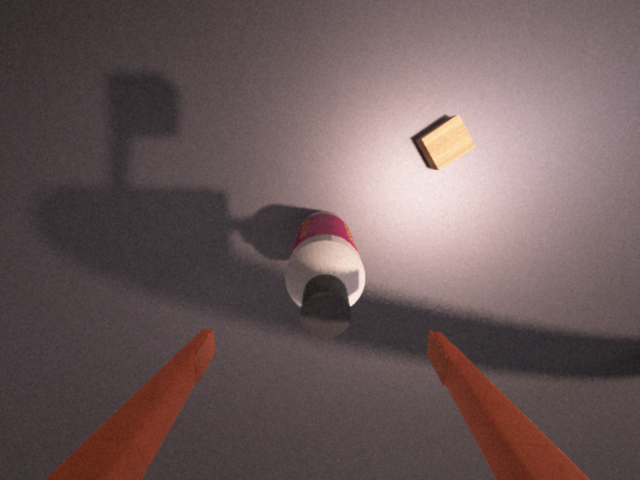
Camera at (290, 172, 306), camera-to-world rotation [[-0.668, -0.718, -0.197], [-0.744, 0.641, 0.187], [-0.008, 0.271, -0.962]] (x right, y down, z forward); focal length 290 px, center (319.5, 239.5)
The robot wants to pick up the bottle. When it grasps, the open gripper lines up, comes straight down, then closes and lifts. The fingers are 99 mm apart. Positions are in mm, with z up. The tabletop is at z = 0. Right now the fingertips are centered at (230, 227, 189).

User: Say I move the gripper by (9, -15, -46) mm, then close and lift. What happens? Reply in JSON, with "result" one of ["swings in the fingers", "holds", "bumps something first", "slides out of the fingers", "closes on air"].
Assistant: {"result": "slides out of the fingers"}

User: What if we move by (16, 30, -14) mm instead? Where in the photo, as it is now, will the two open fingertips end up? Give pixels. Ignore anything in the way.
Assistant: (161, 336) and (352, 338)

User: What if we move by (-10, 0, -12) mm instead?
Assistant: (237, 339) and (431, 341)

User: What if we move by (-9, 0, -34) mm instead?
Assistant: (246, 314) and (417, 316)
